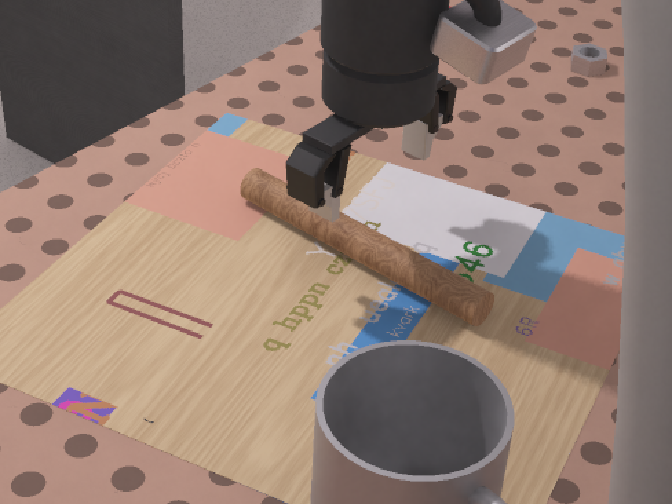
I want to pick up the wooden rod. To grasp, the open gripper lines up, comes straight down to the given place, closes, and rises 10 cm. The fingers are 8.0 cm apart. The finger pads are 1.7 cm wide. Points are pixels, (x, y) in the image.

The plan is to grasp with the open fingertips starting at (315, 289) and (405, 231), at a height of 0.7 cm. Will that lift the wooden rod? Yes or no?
Yes
